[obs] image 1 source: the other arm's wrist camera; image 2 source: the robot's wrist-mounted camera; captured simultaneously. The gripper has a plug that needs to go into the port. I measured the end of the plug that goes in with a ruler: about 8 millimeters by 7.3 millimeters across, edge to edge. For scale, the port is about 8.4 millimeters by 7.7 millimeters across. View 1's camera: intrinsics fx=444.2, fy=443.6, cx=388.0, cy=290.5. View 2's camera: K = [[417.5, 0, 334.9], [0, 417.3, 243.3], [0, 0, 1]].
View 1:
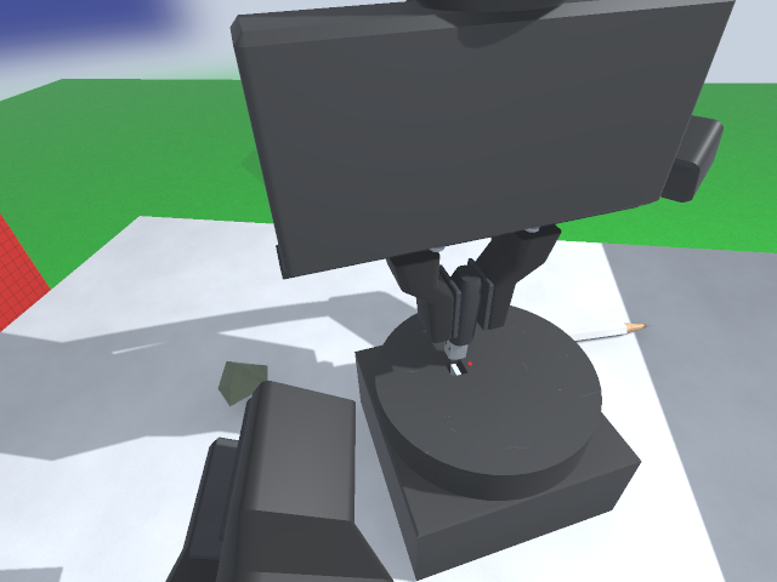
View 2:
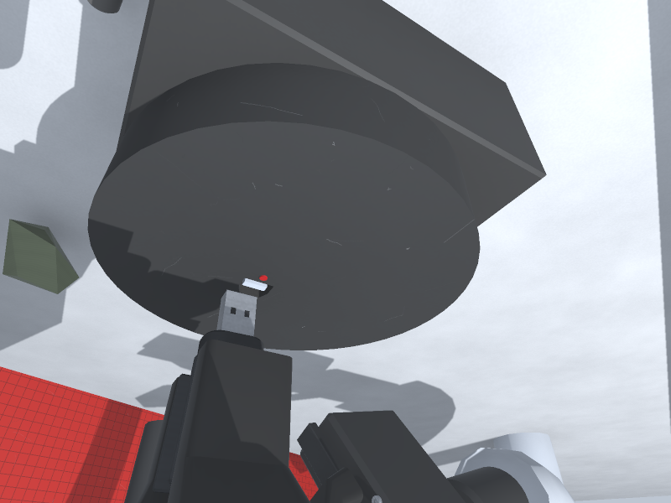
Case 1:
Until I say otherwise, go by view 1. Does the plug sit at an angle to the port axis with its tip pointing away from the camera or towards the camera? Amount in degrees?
0 degrees
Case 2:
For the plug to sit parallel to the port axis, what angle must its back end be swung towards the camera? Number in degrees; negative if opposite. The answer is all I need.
0
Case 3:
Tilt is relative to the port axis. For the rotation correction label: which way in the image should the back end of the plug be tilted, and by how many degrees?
Left, 3°
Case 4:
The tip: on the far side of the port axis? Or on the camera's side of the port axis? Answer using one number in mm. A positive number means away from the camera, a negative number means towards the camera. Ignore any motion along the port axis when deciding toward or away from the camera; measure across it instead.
4.1
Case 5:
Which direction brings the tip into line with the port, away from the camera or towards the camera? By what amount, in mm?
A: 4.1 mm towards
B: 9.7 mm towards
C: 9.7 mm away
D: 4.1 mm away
A
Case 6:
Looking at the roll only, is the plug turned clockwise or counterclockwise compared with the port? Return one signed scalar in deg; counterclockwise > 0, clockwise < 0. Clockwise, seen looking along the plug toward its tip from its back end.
0
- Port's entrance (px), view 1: (456, 367)
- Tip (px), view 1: (454, 353)
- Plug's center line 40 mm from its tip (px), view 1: (466, 282)
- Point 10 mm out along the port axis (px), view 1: (457, 352)
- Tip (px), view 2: (237, 299)
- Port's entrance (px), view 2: (254, 288)
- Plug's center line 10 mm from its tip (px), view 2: (233, 334)
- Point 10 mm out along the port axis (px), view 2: (249, 321)
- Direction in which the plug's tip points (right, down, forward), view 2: [-0.05, -0.77, 0.63]
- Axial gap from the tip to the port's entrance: 5.0 mm
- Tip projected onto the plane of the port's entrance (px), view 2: (240, 283)
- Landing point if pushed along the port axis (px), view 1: (453, 360)
